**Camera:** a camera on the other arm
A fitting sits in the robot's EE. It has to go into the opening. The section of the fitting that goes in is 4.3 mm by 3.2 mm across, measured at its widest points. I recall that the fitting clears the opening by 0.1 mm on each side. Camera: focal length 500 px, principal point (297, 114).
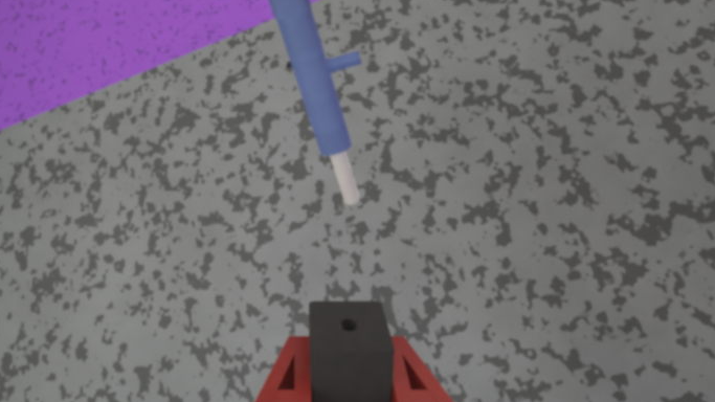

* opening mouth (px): (348, 324)
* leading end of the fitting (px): (352, 198)
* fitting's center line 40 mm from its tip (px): (294, 15)
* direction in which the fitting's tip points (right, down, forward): [0.30, 0.89, 0.35]
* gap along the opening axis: 30.0 mm
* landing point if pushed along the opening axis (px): (349, 328)
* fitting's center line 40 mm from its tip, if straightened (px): (356, 1)
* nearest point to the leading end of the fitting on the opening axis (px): (351, 196)

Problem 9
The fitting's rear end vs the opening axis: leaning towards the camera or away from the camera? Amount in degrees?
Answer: towards, 12°

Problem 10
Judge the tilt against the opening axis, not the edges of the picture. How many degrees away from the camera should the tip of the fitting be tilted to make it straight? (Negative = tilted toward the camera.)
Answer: -12°

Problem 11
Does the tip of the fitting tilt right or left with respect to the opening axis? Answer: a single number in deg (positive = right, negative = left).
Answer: 16

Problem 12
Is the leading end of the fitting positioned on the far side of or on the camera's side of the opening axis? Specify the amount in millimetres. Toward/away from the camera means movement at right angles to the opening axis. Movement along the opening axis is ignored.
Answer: camera's side, 1.4 mm

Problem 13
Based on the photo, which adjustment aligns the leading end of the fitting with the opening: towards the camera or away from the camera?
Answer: away

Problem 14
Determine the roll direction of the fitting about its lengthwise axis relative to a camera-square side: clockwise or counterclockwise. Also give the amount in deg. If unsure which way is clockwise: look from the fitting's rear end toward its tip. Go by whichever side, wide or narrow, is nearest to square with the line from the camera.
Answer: clockwise, 6°
